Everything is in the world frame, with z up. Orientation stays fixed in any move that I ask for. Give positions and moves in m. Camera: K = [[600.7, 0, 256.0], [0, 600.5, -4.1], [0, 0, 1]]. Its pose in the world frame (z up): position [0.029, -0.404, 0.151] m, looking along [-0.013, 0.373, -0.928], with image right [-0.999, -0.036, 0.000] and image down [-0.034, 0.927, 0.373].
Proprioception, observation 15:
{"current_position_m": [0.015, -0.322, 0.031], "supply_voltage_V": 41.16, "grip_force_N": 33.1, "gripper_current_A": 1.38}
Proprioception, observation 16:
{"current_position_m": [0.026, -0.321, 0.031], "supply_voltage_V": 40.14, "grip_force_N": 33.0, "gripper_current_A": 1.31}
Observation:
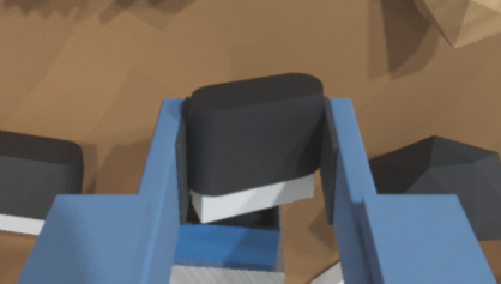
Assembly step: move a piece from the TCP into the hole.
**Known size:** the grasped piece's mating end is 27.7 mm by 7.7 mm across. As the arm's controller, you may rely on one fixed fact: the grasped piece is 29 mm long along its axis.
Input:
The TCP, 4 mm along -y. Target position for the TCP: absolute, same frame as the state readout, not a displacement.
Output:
[0.026, -0.325, 0.031]
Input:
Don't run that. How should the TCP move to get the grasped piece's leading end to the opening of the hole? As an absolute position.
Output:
[0.035, -0.317, 0.030]
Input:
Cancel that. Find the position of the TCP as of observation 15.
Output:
[0.015, -0.322, 0.031]
